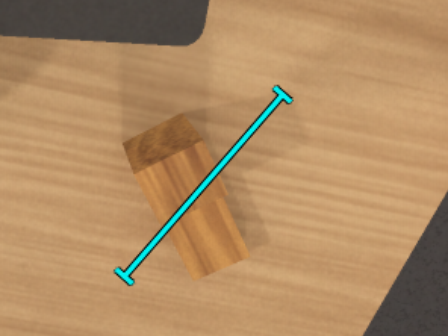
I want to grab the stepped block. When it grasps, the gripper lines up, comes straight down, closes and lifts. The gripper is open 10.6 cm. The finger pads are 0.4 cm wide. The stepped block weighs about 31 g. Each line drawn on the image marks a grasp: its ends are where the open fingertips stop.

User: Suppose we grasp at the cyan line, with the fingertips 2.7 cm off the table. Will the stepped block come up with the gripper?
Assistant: No
